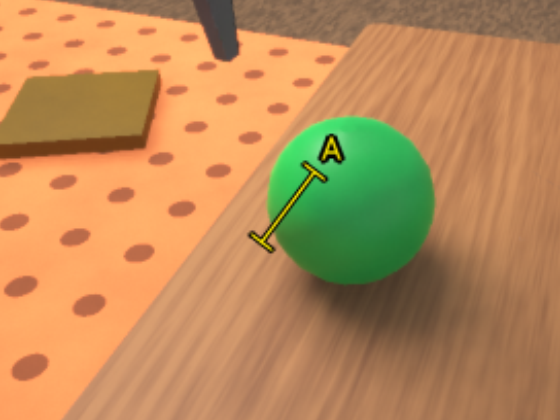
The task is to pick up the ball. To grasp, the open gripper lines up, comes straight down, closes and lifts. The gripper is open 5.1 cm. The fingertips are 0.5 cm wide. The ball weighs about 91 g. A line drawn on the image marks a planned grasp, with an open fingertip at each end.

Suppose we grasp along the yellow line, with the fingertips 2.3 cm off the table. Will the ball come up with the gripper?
No.
